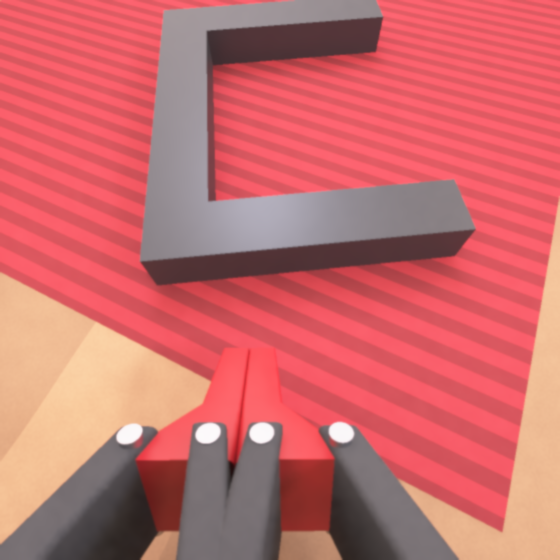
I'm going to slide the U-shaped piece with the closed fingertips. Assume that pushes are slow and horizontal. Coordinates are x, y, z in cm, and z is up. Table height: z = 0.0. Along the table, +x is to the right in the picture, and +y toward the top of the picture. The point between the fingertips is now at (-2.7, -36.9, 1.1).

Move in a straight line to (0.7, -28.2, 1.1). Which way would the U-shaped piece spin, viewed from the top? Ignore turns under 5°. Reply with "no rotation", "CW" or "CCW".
CCW

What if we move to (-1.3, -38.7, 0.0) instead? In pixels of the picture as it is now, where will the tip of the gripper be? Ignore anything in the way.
(302, 453)

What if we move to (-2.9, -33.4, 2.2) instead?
(246, 254)
